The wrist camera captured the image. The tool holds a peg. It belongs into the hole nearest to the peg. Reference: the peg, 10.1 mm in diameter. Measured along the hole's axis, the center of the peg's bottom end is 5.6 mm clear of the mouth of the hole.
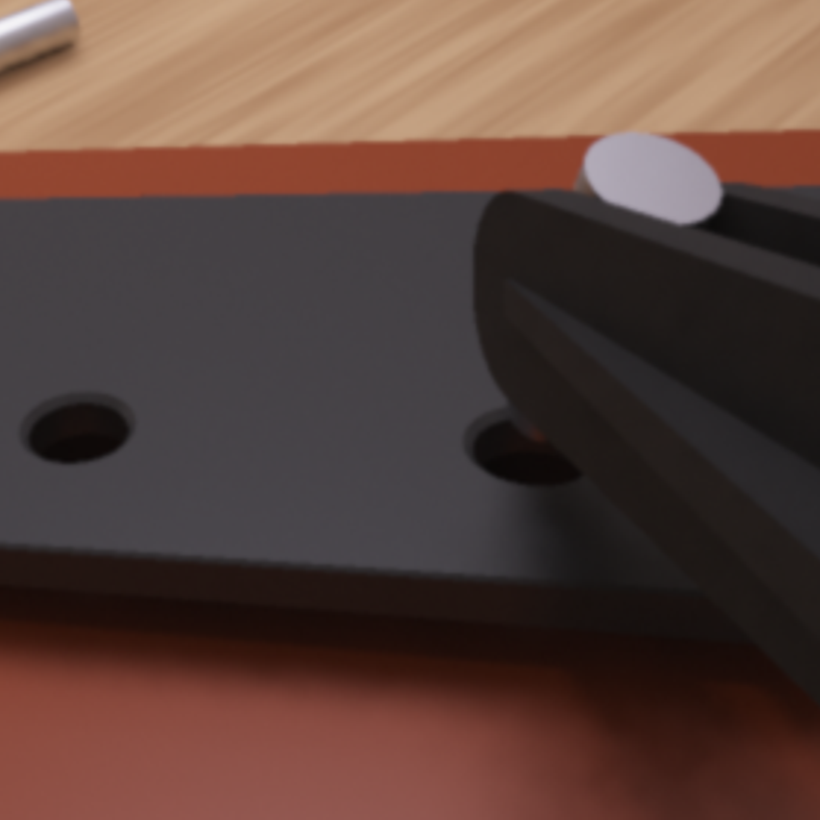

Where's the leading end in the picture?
(542, 415)
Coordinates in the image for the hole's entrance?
(531, 444)
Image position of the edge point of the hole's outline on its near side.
(532, 480)
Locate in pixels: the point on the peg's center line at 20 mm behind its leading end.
(606, 277)
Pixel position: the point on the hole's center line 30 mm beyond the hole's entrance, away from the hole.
(527, 173)
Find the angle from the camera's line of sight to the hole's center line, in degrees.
52.3
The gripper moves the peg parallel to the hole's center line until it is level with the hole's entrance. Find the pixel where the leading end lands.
(543, 463)
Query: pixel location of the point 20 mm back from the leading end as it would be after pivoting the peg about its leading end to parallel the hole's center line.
(540, 232)
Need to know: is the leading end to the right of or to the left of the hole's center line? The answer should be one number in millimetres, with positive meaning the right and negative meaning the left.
1.0
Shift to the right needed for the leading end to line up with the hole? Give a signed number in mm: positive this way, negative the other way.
-1.0
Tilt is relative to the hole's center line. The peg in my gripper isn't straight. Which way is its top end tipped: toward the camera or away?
Toward the camera.
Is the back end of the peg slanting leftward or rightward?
It slants rightward.
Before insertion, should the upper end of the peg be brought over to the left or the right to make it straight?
left
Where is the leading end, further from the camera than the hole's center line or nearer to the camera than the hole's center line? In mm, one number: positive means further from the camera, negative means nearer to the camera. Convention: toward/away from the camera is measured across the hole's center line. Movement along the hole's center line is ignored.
-2.8
